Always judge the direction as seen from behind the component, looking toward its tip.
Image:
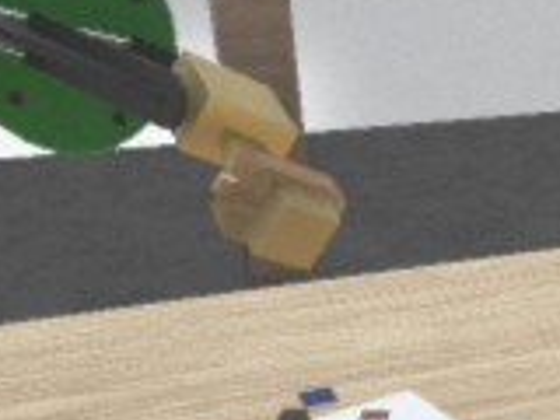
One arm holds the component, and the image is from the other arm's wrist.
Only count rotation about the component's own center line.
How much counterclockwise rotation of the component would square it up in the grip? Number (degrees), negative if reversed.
-8.4
